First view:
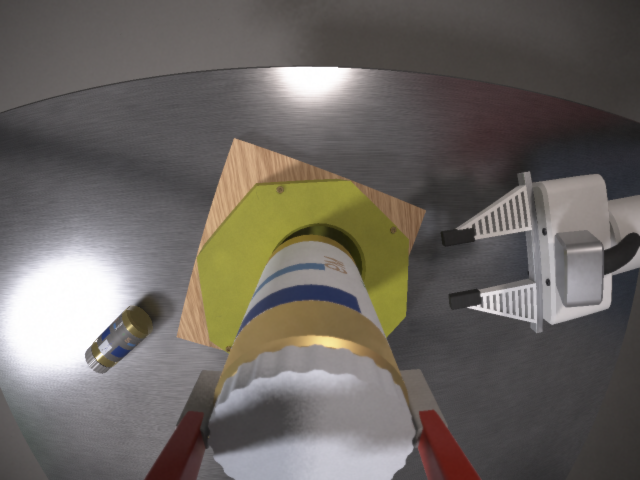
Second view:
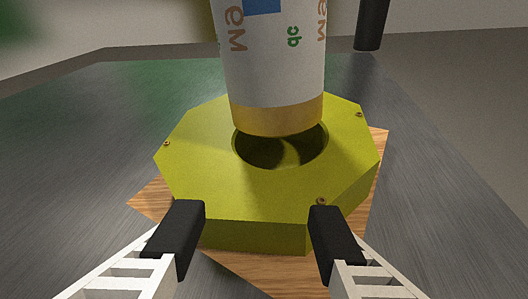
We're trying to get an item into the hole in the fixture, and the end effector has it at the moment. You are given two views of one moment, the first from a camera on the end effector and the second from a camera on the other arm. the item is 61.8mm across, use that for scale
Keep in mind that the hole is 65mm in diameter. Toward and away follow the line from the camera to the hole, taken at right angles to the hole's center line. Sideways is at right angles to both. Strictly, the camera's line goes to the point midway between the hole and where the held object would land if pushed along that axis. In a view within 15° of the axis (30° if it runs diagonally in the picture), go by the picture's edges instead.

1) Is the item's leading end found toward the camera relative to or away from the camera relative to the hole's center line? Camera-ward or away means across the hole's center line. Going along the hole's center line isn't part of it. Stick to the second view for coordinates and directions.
Away
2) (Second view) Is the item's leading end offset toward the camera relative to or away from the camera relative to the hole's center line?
Away
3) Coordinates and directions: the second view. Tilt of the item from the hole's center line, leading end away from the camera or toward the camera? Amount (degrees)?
Toward, 10 deg
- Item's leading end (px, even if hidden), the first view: (310, 280)
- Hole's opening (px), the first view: (317, 273)
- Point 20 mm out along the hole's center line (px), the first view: (324, 282)
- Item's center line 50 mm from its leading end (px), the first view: (310, 313)
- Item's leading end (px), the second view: (277, 118)
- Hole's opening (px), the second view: (278, 134)
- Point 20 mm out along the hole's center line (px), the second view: (276, 110)
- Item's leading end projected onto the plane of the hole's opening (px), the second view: (278, 128)
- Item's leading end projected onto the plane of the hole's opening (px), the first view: (308, 275)
